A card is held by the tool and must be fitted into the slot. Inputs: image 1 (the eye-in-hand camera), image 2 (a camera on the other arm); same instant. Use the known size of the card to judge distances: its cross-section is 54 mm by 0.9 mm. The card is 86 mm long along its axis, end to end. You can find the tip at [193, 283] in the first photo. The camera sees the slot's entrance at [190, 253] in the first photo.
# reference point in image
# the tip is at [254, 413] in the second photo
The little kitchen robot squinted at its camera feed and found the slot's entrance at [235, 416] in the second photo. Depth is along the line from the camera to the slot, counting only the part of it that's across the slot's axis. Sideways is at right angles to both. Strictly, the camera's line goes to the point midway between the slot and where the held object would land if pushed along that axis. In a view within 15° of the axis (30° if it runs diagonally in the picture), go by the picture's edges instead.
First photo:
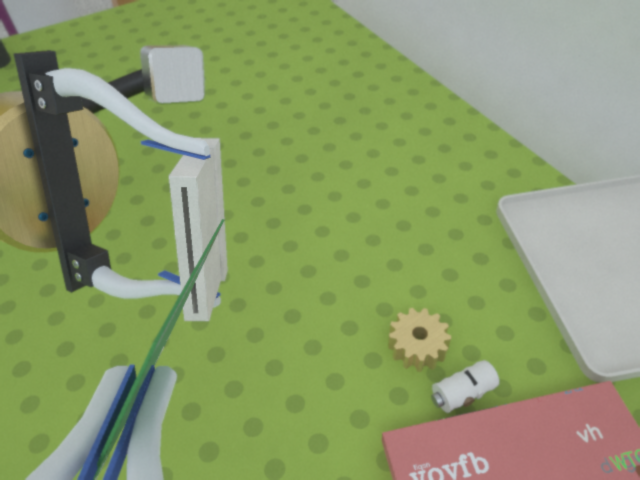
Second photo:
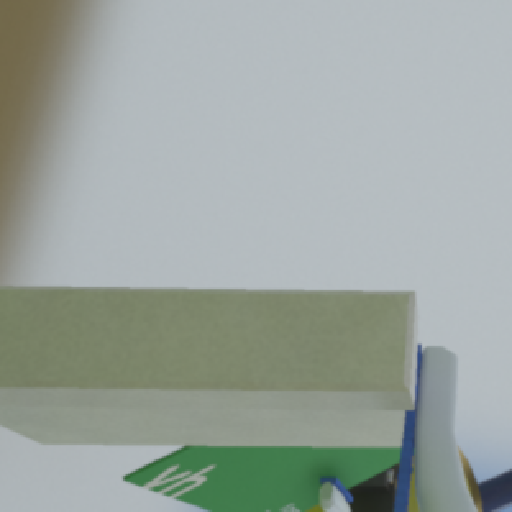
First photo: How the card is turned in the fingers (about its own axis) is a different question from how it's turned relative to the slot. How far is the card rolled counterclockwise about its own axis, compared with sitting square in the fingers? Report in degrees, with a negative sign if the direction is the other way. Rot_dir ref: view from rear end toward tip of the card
-26.0
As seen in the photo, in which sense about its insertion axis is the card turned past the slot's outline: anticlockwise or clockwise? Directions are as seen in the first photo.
clockwise
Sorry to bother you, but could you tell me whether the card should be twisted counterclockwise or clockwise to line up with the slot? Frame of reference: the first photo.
Counterclockwise
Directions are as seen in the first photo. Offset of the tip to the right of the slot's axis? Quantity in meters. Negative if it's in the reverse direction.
0.0050
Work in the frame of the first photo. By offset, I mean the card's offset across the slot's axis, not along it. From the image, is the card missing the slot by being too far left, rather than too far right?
No
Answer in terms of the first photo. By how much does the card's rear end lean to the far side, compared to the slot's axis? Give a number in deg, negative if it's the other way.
-6.6
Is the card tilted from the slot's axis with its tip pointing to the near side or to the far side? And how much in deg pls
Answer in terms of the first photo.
6.6° to the far side
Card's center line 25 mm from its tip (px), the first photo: [176, 314]
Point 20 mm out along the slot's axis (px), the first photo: [179, 279]
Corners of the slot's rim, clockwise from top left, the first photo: [180, 187], [186, 187], [198, 313], [193, 313]
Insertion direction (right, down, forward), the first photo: [-0.02, -0.45, 0.89]
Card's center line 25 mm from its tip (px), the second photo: [292, 439]
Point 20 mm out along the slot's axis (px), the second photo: [258, 438]
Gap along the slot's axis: 0.0201 m
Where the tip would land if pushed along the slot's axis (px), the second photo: [230, 388]
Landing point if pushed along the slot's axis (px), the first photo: [202, 257]
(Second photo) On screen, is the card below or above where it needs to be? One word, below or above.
above
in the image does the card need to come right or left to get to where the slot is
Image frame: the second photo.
right
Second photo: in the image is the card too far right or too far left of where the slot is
too far left
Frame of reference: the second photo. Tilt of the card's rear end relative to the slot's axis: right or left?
Right
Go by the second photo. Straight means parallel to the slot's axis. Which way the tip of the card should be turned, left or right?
It should be turned to the right.
